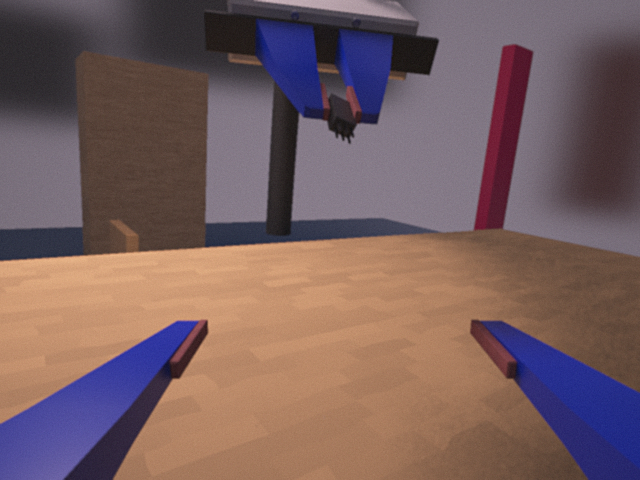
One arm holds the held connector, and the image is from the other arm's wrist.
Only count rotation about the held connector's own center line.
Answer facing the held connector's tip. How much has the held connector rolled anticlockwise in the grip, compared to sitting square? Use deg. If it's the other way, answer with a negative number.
-19
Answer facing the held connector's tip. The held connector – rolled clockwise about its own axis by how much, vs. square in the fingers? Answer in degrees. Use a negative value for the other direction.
19
